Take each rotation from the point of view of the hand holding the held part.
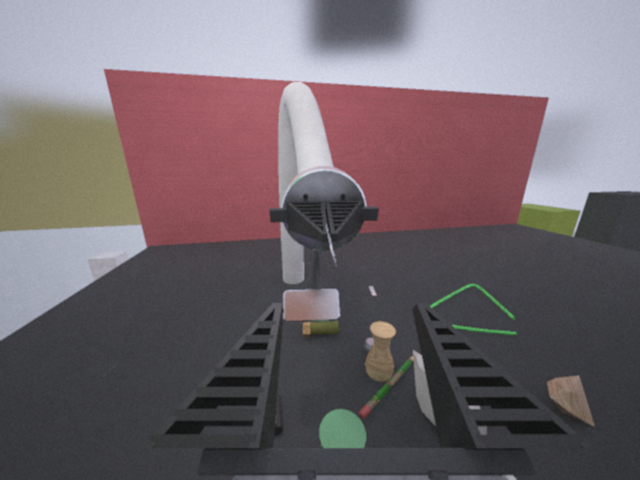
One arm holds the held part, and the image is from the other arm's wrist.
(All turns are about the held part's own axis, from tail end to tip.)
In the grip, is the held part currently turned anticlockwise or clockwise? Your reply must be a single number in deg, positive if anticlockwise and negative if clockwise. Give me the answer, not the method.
-17
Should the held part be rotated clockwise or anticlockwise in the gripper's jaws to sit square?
anticlockwise
